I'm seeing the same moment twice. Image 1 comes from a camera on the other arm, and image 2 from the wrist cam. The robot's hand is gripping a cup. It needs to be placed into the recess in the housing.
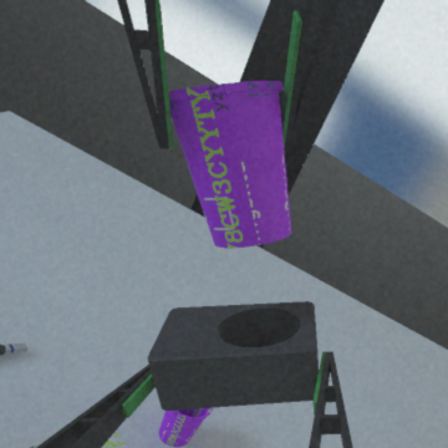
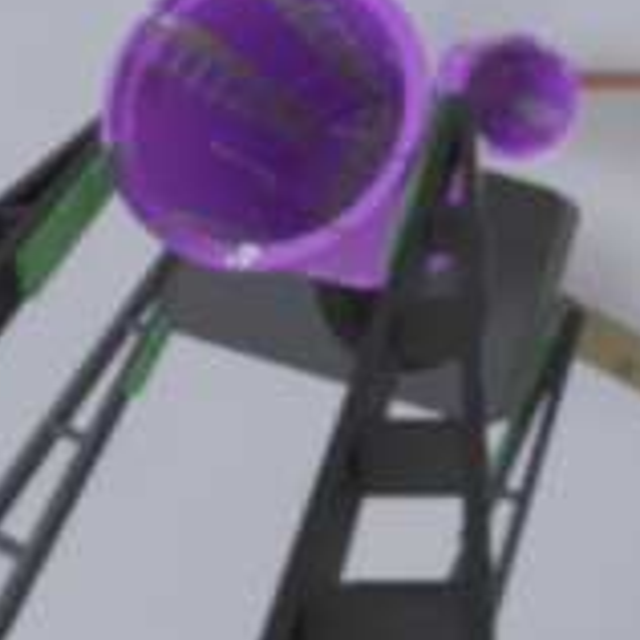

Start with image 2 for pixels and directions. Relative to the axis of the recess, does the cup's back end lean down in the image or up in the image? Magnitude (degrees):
up, 8°

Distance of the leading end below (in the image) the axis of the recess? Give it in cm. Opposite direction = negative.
-0.96

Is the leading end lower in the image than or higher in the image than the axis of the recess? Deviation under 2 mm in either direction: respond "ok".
higher
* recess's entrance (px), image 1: [259, 326]
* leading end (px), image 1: [253, 237]
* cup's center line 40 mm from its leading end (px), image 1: [223, 97]
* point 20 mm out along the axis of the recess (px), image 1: [252, 270]
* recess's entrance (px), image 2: [408, 275]
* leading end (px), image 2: [386, 191]
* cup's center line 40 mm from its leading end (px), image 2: [268, 106]
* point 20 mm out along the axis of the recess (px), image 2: [372, 270]
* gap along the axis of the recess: 2.69 cm
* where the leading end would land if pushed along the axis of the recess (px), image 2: [432, 208]
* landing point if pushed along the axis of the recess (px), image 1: [262, 312]

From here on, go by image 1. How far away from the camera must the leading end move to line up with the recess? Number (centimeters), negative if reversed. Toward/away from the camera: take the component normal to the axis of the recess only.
-1.00

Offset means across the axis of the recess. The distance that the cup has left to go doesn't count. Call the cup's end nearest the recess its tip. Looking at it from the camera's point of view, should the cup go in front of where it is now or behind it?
front
